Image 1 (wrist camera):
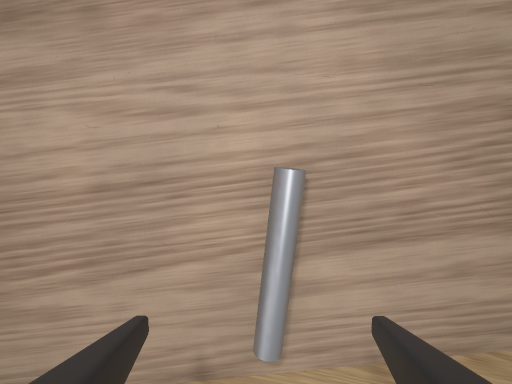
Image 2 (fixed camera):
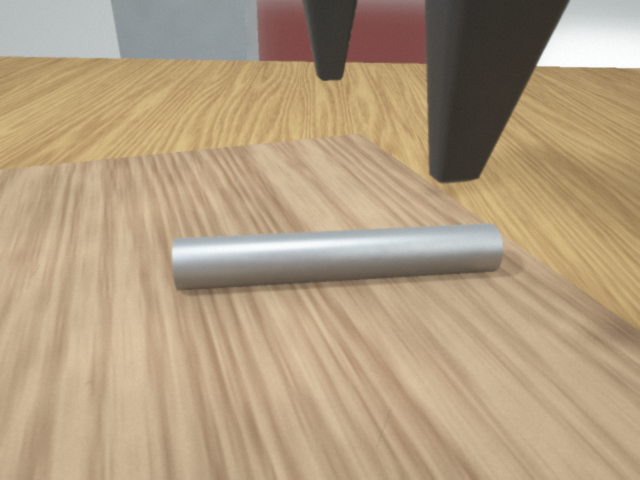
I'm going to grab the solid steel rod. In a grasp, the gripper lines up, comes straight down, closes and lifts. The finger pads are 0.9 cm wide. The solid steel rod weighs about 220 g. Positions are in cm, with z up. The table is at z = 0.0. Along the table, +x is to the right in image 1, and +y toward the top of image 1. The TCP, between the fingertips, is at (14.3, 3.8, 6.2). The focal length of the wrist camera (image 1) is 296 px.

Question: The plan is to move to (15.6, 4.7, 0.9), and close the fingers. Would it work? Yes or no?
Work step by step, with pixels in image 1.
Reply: Open fingertips: (202, 256) and (359, 256)
Their height above the table: 0.9 cm
Way in: clear.
The fingers overlap it by 0.9 cm from their tips.
Width at the pads: 1.8 cm
Once gripped, the pads press on it about 10° from head-on.
Weight: about 220 g
Center of mass: (278, 264), 0.5 cm horizontally from the middle of where it's gripped
The pads can hold that.
Answer: Yes

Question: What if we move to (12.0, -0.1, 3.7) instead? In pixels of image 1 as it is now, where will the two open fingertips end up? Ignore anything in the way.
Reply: (124, 364) and (302, 365)

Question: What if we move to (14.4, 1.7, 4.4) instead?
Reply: (166, 340) and (356, 341)

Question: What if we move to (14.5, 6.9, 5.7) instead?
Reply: (154, 246) and (376, 246)
